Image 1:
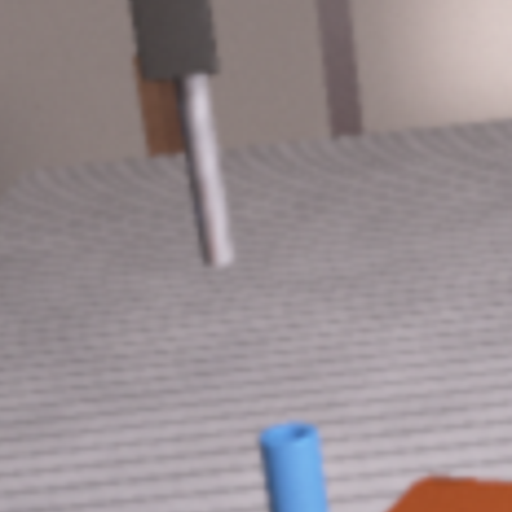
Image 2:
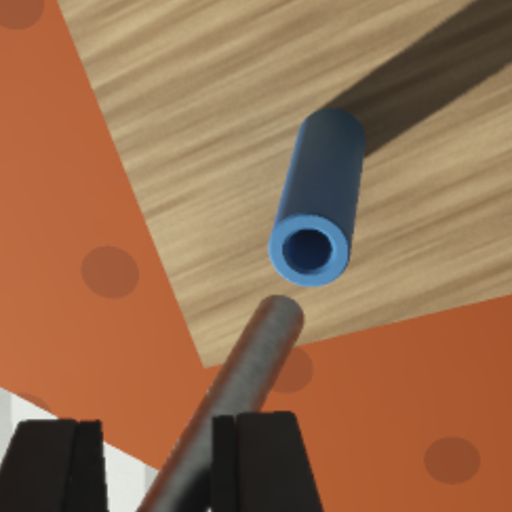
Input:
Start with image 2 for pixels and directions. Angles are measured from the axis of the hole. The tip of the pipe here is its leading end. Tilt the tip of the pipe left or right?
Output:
Left
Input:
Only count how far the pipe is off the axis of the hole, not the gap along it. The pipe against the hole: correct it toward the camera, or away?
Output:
away
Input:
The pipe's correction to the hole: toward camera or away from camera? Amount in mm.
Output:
Away from camera, 9 mm.
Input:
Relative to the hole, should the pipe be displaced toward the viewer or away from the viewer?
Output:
Away from the viewer
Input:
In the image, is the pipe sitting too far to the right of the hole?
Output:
No
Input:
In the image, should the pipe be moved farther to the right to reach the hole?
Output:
Yes
